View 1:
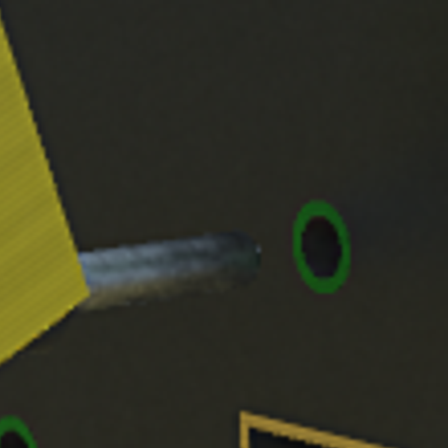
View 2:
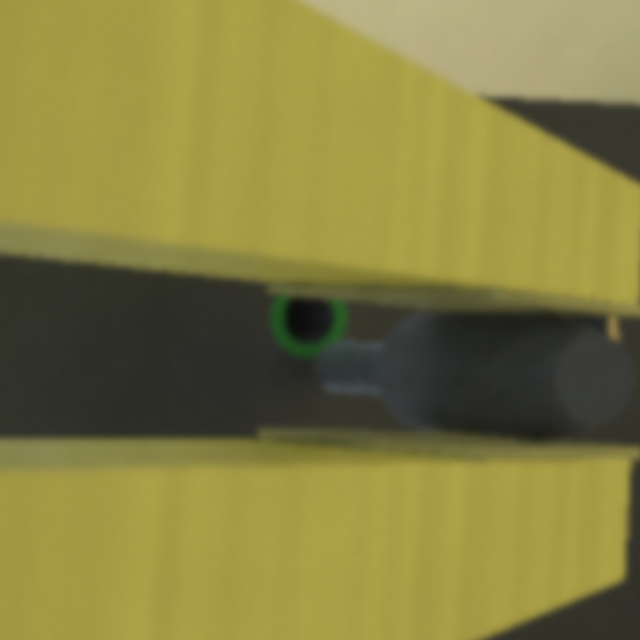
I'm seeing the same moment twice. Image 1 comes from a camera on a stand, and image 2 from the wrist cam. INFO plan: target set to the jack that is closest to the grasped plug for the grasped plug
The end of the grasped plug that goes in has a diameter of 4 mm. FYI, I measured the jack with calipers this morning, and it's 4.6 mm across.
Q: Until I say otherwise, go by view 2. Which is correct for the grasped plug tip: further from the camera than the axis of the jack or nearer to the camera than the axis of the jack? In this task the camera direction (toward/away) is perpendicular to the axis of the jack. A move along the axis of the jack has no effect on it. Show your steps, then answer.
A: View 2: leading end at (335, 366), jack at (309, 317)
View 1: leading end at (248, 257), jack at (321, 247)
Let g be the gap along the axis, d the offset away from view 2's camera, and s the offset downward in view 2
s ≈ 4.0 mm
In view 2 it looks 2.0 mm out along the axis: 0.37 g + 0.93 d - 0.03 s = 2.0
In view 1 it looks 5.2 mm out along the axis: 0.8 g + 0.15 d + 0.58 s = 5.2
Solving: g = 3.4 mm, d = 0.9 mm
So: Further
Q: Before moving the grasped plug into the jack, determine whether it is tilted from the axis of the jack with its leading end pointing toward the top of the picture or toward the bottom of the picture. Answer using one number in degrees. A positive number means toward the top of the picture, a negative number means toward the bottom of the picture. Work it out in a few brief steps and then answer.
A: Leading end at (335, 366)
30 mm back along its center line: (508, 374)
If it were straight, that would be at (509, 372)
The difference has a component of 2.1 px toward the bottom of the picture
At about 15.07 px/mm, that's 2.1 / 15.07 = 0.1 mm
Its rear end leans asin(0.1 / 30) = 0° that way
So: 0
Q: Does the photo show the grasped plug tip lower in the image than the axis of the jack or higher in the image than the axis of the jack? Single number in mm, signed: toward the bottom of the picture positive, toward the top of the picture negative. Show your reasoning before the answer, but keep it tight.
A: Leading end at (335, 366), jack at (309, 317)
Gap along the axis ≈ 3.4 mm
Pushed straight in, it lands at (319, 366)
Its miss has a component of 49.1 px toward the bottom of the picture
Scale that way ≈ 12.22 px/mm
Offset = 49.1 / 12.22 = 4.0 mm
So: 4.0
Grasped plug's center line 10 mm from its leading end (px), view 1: (131, 275)
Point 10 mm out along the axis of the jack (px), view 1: (206, 264)
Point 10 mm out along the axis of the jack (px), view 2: (357, 315)
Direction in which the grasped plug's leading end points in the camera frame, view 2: [-0.52, 0.06, 0.85]
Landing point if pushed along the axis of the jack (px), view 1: (286, 251)
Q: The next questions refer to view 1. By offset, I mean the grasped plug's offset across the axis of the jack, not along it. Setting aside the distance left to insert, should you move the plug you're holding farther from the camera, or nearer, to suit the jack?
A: Nearer
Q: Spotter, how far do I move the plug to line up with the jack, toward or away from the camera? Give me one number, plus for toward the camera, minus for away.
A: +4.1 mm
